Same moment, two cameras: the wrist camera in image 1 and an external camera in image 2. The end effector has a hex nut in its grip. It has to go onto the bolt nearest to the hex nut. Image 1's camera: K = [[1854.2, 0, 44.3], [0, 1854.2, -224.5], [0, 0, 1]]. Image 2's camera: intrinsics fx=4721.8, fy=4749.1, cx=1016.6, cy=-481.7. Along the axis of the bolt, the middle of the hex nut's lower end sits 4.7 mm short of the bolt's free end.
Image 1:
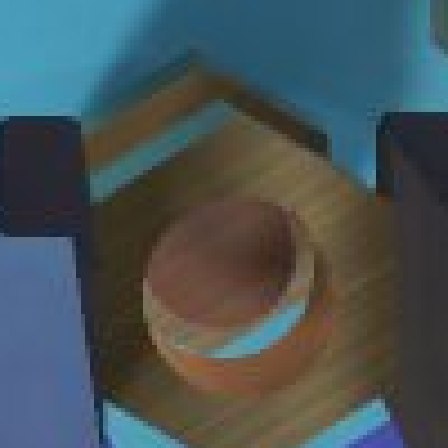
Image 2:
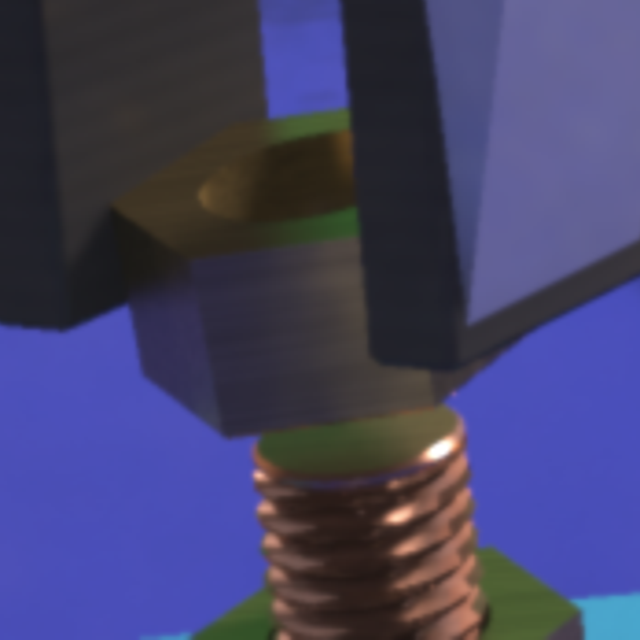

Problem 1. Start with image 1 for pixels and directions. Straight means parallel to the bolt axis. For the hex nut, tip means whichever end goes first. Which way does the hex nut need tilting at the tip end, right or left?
Right

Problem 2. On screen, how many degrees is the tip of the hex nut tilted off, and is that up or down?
4°, down

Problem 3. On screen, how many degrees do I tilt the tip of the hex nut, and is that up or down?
4°, up
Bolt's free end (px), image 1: (216, 249)
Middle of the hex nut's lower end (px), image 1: (222, 265)
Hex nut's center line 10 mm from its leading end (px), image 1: (241, 296)
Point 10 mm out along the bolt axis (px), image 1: (230, 287)
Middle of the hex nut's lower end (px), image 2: (347, 350)
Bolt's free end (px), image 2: (357, 432)
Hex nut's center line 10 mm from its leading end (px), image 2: (315, 178)
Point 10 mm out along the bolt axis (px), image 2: (337, 257)
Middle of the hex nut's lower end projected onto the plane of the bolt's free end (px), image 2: (356, 433)
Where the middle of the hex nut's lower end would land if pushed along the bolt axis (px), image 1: (216, 248)
